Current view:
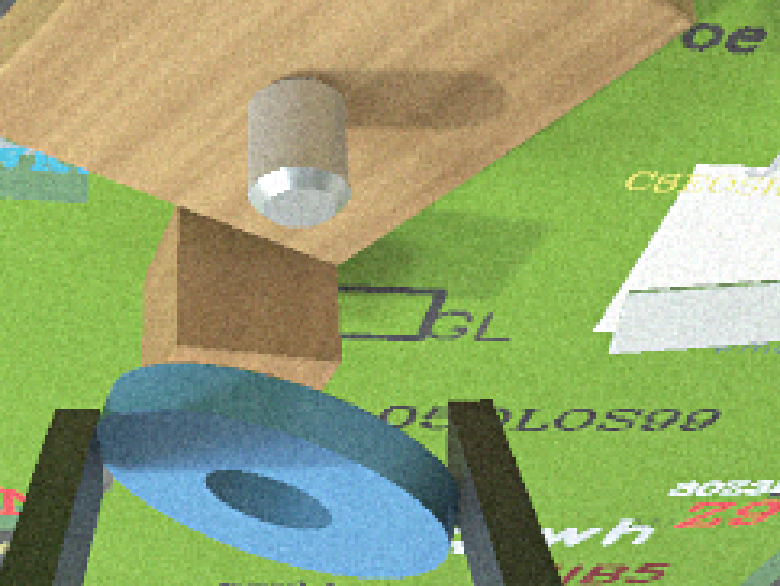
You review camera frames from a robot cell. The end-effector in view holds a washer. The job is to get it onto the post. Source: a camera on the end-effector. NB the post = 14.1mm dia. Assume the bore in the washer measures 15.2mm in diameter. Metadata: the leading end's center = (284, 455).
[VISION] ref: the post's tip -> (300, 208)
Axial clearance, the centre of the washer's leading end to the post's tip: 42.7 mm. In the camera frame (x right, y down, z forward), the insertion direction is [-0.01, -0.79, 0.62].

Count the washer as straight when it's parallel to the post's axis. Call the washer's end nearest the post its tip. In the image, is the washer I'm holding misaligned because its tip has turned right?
Yes
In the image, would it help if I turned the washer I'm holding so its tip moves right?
No
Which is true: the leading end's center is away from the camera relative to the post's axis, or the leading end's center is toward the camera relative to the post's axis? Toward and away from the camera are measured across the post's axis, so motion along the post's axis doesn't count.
toward
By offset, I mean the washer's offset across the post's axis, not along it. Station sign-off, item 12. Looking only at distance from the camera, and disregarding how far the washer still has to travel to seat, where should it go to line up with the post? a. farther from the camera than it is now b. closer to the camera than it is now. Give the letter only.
a
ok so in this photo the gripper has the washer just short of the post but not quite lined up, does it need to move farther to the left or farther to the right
farther to the right
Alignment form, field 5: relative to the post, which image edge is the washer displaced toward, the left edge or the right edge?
Left edge
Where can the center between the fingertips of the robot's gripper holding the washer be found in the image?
(274, 445)
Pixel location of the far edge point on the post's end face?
(300, 227)
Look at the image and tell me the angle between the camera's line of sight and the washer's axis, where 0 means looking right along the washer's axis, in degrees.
69
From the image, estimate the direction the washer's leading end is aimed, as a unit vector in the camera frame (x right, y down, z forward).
[0.32, -0.76, 0.56]
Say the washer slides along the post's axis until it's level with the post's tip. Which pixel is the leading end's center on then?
(276, 152)
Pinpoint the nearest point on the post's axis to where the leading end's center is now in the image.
(310, 498)
